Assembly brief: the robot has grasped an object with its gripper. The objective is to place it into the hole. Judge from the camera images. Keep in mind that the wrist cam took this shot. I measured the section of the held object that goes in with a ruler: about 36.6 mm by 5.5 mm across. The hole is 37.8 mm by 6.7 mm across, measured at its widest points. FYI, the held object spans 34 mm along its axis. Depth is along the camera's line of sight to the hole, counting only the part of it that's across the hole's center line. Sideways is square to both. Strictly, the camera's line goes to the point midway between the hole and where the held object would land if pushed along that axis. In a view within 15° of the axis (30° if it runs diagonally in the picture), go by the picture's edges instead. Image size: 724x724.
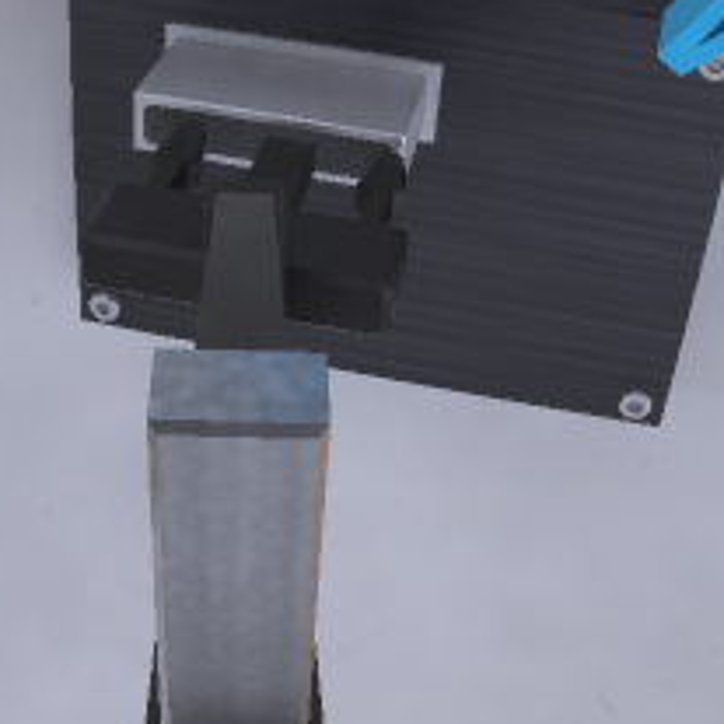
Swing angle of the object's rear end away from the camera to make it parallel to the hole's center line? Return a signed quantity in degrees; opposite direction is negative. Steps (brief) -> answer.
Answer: If it were straight, the object would be seen about 32° from end-on
It's seen about 32° from end-on
Its rear end leans 32 - 32 = 0°
Answer: 0
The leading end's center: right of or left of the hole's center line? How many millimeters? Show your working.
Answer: Leading end at [290, 154], hole at [265, 143]
Gap along the axis ≈ 1.8 mm
Pushed straight in, it lands at [293, 148]
Its miss has a component of 27.9 px right
Scale that way ≈ 6.85 px/mm
Offset = 27.9 / 6.85 = 4.1 mm
Answer: Right, 4.1 mm
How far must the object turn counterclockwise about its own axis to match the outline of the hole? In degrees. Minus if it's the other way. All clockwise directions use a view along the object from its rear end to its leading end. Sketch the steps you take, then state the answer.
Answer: Across its leading end, its midline runs from [181, 137] to [403, 172]
Matched to the hole, that would run from [181, 137] to [403, 172]
So it's rolled about 0°
Answer: 0
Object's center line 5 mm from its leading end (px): [282, 171]
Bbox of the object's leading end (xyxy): [181, 121, 404, 188]
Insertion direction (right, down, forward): [0.18, -0.52, 0.83]
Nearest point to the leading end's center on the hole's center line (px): [261, 149]
